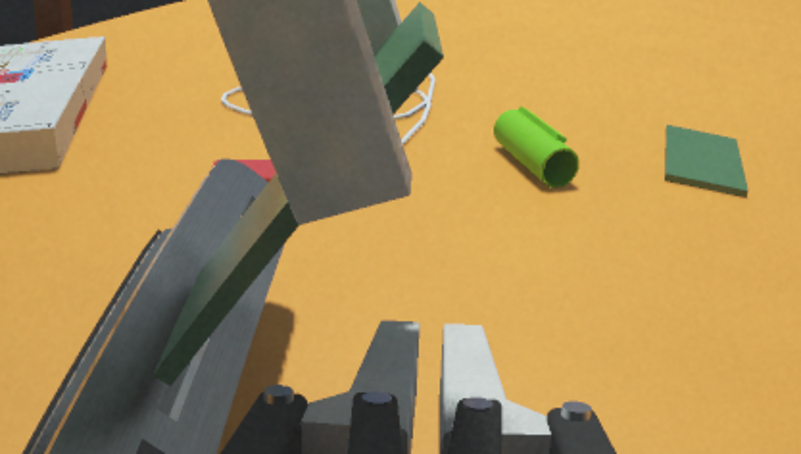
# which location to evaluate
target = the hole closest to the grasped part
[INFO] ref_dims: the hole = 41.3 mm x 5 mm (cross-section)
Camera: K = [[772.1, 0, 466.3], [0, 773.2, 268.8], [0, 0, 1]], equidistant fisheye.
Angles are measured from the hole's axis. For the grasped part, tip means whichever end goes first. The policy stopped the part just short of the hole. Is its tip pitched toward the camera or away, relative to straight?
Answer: Its tip is pitched toward the camera.
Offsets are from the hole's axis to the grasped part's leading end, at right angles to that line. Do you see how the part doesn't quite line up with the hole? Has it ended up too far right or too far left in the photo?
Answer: It's ended up too far left.
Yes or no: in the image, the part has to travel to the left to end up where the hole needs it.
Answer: No
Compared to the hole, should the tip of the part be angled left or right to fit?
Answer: Left.
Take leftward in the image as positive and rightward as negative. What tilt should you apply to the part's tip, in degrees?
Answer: 3°
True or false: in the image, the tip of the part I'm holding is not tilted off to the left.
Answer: True
